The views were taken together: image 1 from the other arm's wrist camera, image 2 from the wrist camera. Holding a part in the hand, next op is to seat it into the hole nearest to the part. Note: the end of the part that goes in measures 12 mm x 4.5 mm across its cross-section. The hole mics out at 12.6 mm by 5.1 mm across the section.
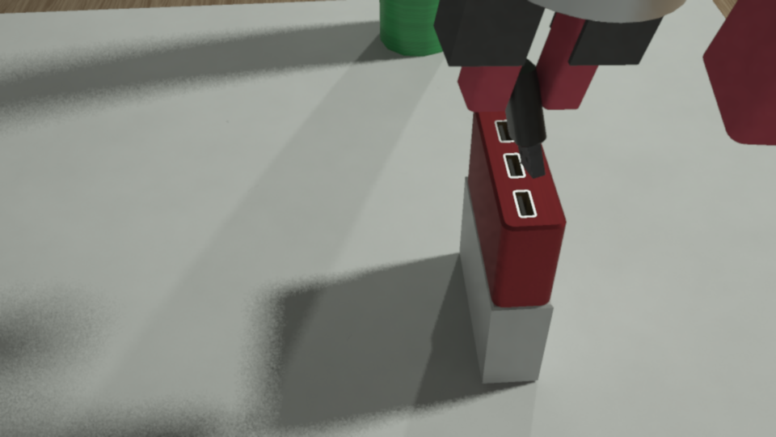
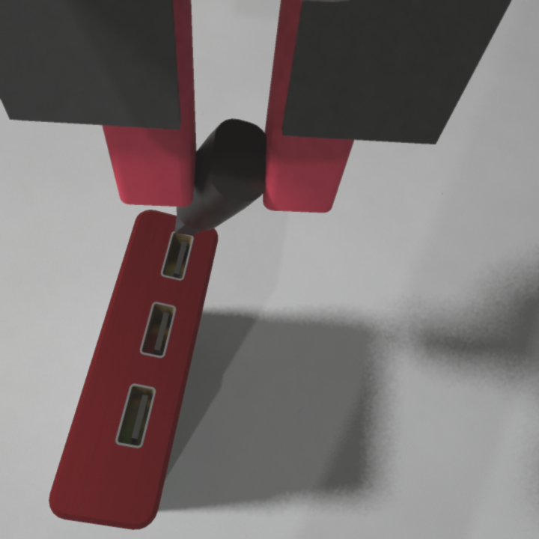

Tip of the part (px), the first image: (533, 169)
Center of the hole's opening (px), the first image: (524, 203)
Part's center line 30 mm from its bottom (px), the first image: (519, 85)
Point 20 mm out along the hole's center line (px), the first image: (531, 159)
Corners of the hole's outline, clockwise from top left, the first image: (514, 191), (528, 191), (535, 215), (520, 216)
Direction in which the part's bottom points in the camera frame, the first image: [0.23, 0.83, 0.51]
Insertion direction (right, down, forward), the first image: [0.01, 0.72, 0.70]
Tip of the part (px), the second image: (186, 209)
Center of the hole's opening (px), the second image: (177, 255)
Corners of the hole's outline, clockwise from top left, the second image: (173, 232), (192, 237), (181, 279), (162, 274)
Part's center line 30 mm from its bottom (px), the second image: (228, 171)
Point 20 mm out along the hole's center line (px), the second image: (184, 218)
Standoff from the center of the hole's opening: 18.5 mm
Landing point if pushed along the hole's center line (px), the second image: (180, 243)
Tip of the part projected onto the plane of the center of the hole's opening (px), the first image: (526, 210)
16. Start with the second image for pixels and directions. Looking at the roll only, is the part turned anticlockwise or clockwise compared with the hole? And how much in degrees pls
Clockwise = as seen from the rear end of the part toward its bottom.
Anticlockwise, 9°
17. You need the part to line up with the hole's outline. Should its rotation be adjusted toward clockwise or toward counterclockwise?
It should be adjusted toward clockwise.
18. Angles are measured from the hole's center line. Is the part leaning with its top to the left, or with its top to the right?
Top to the right
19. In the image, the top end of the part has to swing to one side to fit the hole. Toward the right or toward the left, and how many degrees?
Toward the left, 11°
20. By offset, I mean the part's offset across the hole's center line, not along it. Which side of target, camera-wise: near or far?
Far.
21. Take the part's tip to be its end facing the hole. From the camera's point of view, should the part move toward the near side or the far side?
Toward the near side.
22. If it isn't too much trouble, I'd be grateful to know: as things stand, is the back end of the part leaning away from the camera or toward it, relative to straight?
Toward
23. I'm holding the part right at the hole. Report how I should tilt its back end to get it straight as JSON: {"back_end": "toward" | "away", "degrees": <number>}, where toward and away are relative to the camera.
{"back_end": "away", "degrees": 14}
